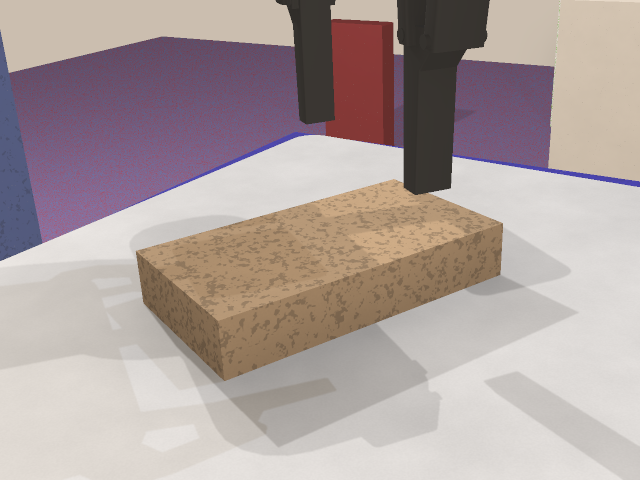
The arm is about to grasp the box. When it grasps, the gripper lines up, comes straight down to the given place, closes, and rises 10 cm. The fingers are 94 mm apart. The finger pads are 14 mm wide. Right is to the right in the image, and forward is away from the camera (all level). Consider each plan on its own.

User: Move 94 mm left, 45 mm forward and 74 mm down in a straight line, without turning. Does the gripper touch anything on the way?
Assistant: Yes

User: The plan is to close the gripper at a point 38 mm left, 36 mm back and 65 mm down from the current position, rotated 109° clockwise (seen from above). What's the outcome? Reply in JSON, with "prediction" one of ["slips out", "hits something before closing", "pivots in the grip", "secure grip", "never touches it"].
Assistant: {"prediction": "slips out"}

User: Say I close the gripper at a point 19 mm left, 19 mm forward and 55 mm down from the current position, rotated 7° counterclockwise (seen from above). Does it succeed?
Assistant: Yes

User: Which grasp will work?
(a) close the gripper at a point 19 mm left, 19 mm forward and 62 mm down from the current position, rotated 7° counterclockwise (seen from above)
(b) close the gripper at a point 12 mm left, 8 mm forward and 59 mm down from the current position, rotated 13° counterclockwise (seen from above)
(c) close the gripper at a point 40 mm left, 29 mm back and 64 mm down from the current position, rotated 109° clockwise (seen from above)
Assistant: (a)

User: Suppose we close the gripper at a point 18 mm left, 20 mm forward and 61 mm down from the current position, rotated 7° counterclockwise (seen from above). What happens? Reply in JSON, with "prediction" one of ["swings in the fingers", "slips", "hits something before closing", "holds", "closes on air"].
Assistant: {"prediction": "holds"}

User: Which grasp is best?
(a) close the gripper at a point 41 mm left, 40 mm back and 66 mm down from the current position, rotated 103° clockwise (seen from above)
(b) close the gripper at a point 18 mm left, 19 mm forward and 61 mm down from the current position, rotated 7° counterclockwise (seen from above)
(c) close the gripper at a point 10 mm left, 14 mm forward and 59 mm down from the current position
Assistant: (b)
